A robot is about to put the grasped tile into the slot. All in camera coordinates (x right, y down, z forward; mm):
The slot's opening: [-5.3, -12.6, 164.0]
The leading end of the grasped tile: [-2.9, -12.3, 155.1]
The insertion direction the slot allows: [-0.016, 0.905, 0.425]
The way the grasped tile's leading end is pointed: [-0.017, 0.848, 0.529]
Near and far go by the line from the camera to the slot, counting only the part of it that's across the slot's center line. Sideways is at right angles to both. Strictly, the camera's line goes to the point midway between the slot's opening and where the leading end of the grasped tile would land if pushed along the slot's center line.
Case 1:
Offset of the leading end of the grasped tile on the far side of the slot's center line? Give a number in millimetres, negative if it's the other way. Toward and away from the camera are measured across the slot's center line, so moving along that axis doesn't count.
-8.2

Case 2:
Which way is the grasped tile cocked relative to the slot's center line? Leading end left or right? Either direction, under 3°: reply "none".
none

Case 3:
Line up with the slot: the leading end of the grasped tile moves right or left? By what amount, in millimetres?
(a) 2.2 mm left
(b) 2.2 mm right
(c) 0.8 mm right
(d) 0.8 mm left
a

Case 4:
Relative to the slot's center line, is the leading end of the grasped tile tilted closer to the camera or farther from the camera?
Farther
